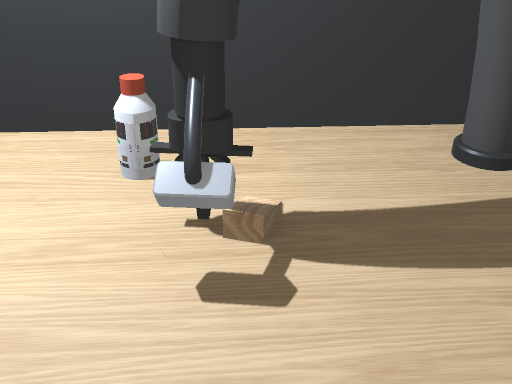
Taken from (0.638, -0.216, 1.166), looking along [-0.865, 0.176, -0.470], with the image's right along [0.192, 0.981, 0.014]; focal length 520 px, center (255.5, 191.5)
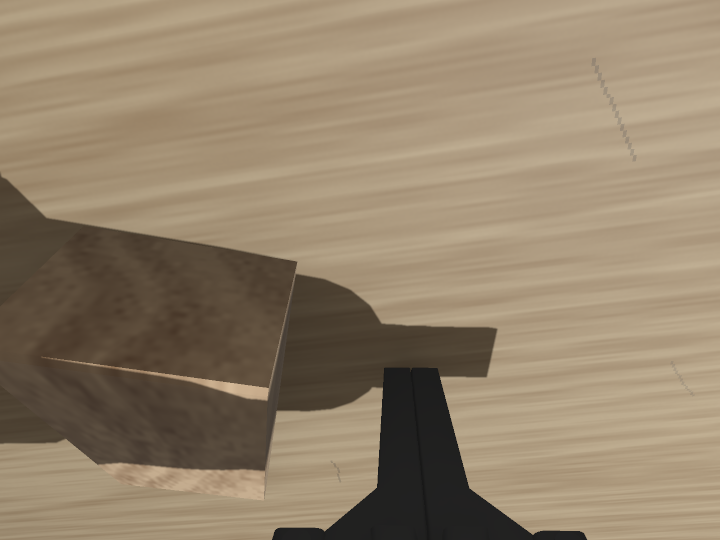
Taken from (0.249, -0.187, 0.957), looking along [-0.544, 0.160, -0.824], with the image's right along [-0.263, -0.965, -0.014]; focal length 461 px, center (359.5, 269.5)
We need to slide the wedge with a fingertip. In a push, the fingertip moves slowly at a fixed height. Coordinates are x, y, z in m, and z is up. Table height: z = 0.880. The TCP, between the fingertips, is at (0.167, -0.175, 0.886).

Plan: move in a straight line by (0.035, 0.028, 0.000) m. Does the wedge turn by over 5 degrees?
Yes

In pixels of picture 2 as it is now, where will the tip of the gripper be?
(231, 296)
